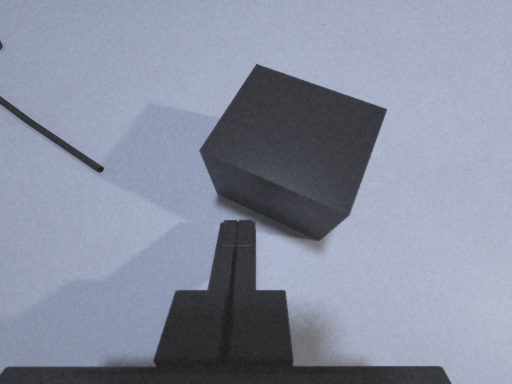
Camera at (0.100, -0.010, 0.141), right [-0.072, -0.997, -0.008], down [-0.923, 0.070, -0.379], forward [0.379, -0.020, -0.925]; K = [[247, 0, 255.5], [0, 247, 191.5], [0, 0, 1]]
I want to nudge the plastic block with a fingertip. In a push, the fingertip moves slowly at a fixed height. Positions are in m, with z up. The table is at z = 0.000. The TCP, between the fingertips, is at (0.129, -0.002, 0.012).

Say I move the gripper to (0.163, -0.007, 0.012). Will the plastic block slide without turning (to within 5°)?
No.

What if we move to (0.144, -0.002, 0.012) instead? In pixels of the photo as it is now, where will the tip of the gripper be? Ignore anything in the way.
(236, 208)

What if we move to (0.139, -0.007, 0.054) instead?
(240, 184)
